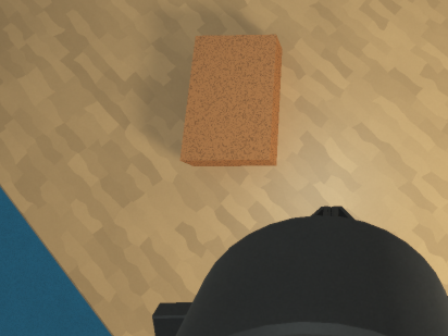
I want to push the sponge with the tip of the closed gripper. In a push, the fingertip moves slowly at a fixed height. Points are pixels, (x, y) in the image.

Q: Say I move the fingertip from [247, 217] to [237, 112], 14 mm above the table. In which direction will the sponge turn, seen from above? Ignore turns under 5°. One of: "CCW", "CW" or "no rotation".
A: no rotation
